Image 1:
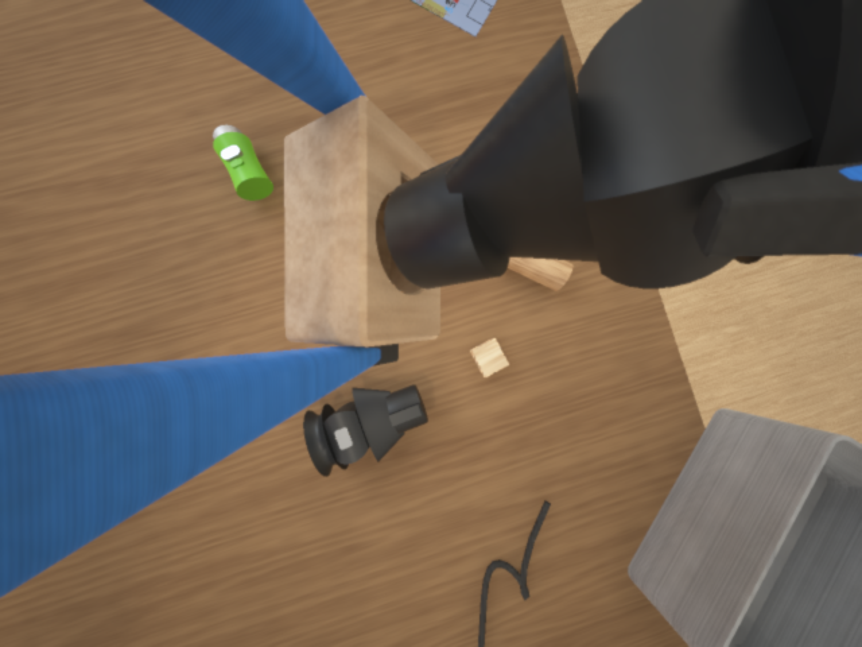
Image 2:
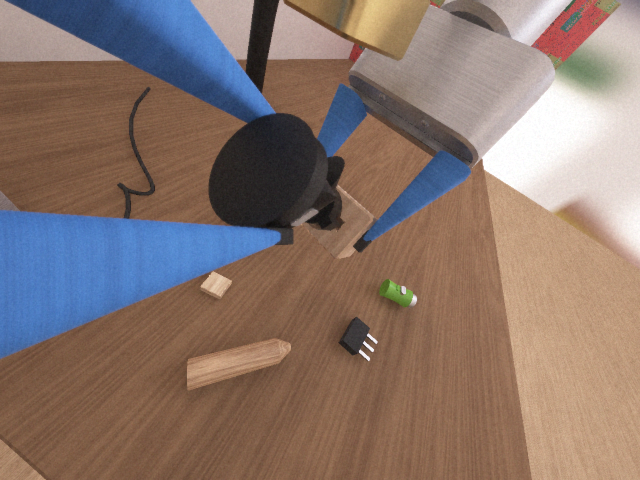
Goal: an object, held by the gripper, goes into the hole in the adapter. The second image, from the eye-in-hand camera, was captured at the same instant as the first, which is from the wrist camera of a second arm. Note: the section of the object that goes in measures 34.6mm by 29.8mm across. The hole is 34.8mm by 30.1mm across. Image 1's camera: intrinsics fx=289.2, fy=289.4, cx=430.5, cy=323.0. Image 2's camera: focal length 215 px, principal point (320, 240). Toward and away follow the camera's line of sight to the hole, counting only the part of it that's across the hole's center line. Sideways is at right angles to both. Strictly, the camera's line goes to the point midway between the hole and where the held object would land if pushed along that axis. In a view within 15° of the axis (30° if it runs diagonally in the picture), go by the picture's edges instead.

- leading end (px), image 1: (417, 238)
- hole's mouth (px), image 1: (409, 244)
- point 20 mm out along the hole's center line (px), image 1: (469, 234)
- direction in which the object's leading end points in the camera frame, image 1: [-0.83, 0.08, 0.56]
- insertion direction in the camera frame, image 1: [-0.86, -0.01, 0.51]
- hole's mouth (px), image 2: (322, 209)
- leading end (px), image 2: (322, 205)
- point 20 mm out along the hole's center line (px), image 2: (310, 204)
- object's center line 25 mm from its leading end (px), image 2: (310, 198)
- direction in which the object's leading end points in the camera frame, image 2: [0.31, 0.00, 0.95]
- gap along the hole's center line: 5.0 mm
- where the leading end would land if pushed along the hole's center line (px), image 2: (325, 206)
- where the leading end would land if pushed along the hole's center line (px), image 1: (403, 241)
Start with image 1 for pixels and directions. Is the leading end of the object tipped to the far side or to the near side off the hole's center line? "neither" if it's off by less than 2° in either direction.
neither
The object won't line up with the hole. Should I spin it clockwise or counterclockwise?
Spin it 17° counterclockwise.
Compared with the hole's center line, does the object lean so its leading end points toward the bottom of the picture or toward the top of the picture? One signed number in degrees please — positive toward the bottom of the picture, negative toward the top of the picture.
6
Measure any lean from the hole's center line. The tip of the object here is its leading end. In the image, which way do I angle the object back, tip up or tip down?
Tip up
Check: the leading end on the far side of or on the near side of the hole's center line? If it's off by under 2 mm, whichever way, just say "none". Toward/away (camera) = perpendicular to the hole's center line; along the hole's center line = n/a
near side
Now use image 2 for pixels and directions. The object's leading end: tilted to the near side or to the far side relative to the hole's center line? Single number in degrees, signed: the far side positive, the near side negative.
6
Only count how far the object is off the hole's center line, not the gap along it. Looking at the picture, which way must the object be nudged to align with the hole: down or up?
Down
